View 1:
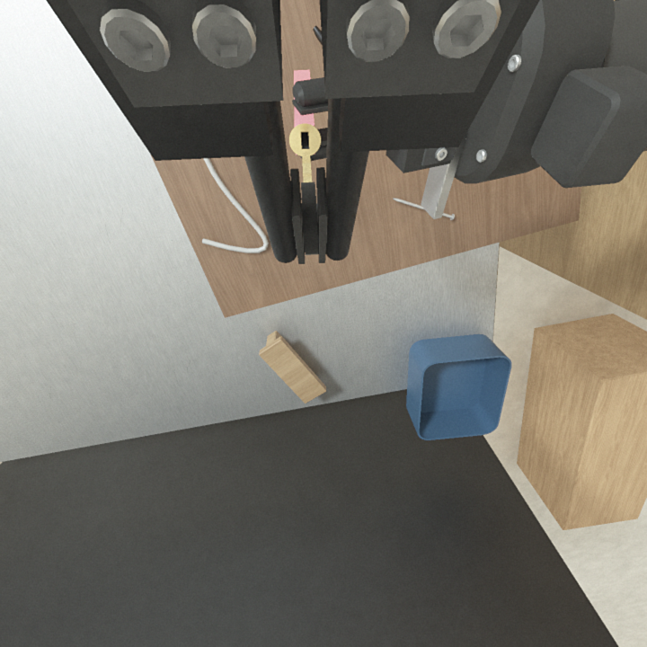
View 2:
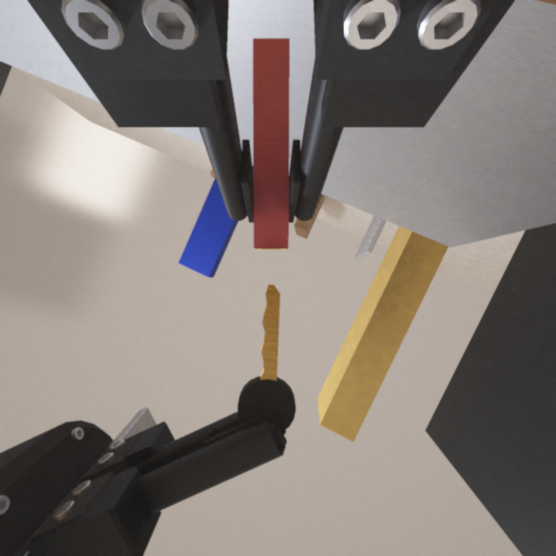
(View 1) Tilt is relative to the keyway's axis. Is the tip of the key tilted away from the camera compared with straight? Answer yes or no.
yes
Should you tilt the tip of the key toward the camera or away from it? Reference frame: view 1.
toward
